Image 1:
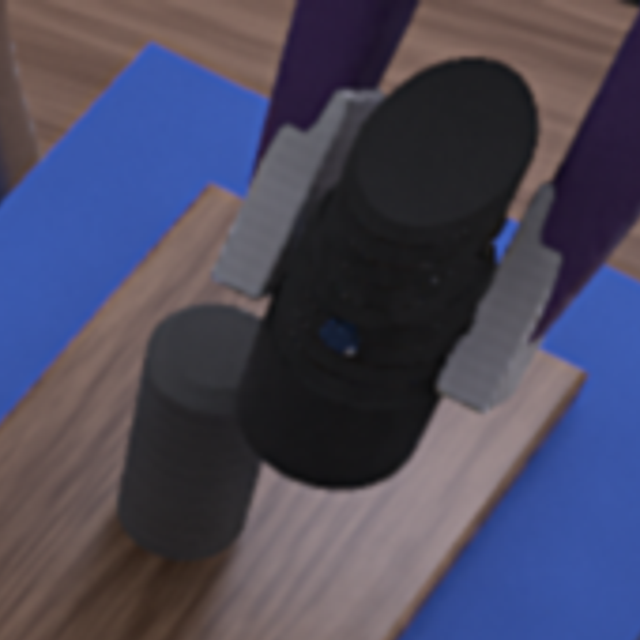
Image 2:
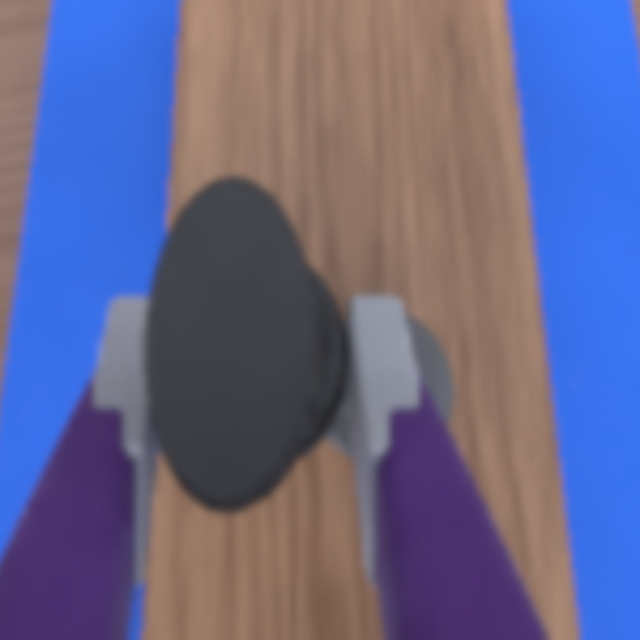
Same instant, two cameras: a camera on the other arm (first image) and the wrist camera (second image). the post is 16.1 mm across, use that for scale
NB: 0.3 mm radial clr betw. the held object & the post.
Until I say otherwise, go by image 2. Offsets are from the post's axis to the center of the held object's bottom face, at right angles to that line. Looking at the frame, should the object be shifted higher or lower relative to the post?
Lower
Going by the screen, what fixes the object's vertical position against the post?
Bring it lower
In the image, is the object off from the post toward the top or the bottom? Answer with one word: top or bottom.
top
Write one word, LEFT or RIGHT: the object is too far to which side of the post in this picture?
LEFT
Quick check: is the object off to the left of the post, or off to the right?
It's off to the left.
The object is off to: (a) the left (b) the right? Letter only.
a
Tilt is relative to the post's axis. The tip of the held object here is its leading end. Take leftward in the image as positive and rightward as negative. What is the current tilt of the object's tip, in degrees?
-4.7°
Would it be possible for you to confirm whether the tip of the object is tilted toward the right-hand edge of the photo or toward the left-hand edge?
It is tilted toward the right-hand edge.
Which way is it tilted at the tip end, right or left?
right
